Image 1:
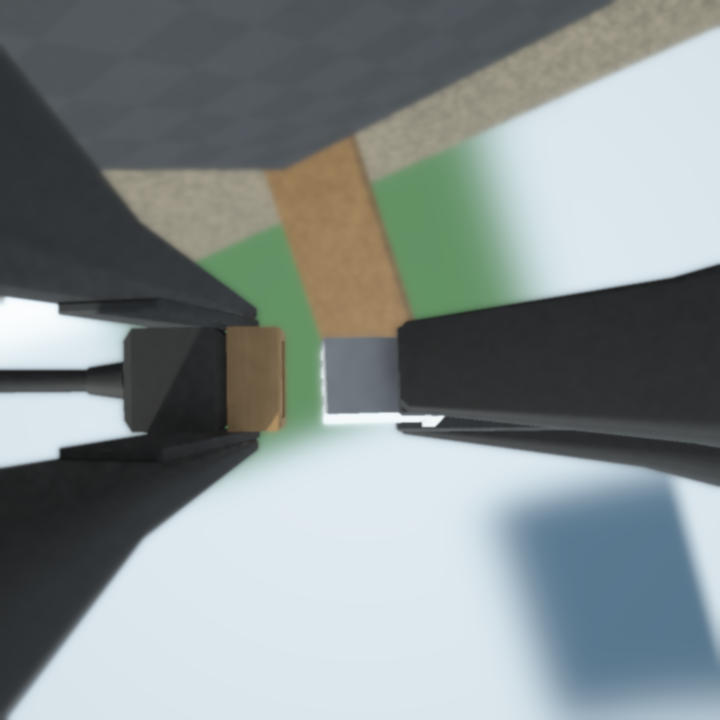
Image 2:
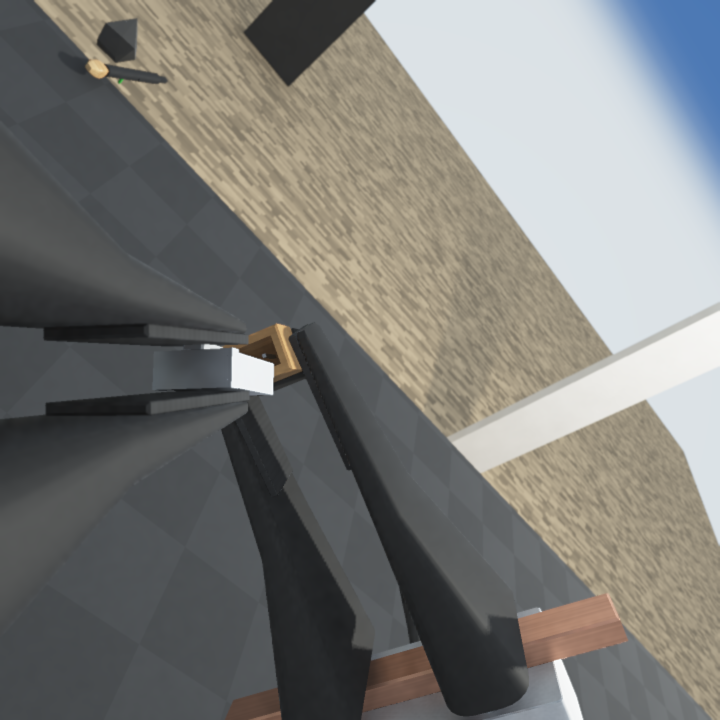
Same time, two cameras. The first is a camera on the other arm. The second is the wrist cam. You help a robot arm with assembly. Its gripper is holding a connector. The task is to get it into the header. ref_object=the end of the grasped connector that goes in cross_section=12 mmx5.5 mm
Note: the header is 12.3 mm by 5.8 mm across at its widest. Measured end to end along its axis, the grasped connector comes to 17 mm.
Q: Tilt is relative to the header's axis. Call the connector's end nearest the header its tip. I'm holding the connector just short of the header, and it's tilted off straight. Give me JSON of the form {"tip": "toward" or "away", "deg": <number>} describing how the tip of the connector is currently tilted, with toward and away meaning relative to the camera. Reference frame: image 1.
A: {"tip": "toward", "deg": 6.2}
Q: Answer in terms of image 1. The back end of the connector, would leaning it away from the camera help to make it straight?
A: No
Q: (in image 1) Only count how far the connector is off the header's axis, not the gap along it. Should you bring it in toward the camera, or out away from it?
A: Out away from it
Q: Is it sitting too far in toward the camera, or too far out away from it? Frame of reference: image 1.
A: Too far in toward the camera
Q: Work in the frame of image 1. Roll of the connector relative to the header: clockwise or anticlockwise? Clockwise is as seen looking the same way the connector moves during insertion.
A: Clockwise
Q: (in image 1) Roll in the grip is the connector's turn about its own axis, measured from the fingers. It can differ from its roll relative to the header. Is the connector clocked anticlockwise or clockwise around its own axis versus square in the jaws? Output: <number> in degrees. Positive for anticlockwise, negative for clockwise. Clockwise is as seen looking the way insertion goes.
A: 1.1
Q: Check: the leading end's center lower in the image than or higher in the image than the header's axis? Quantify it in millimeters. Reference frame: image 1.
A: 0 mm
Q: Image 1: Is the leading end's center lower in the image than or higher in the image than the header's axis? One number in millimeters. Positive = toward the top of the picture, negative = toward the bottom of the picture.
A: 0
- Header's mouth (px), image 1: [283, 378]
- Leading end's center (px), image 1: [322, 381]
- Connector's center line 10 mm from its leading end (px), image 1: [387, 380]
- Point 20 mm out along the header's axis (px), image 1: [410, 377]
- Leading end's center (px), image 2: [242, 380]
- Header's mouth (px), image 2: [247, 361]
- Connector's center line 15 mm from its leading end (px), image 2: [200, 370]
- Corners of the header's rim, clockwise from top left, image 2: [214, 358], [270, 335], [280, 363], [224, 386]
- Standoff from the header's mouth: 6 mm
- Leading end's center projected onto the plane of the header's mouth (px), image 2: [256, 380]
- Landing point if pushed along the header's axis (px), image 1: [280, 381]
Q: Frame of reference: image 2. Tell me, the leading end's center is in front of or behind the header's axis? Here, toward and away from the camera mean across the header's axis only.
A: In front
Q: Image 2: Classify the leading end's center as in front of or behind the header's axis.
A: In front
